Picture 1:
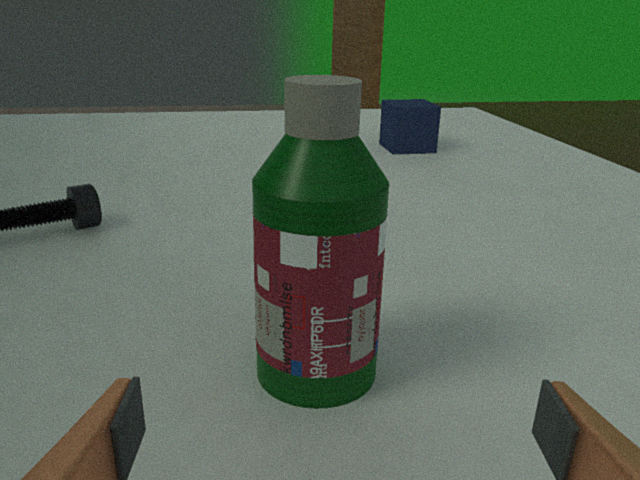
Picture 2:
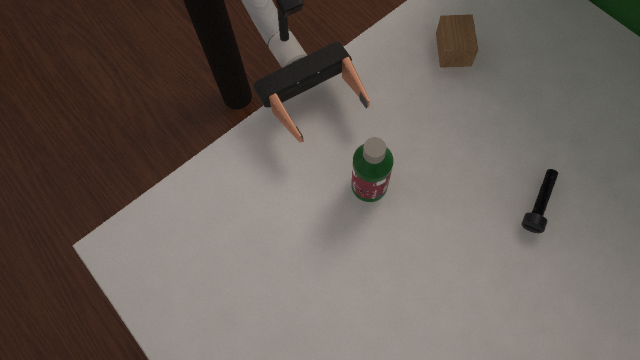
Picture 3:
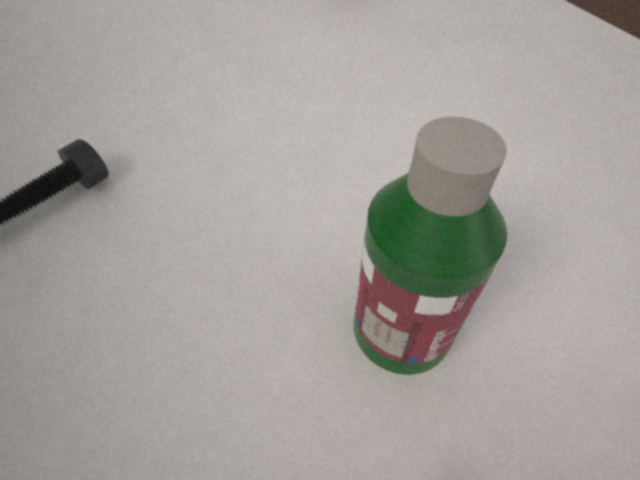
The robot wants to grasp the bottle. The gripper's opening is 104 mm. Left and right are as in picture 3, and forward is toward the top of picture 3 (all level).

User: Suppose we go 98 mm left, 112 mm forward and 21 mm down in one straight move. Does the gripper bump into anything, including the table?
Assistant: Yes.
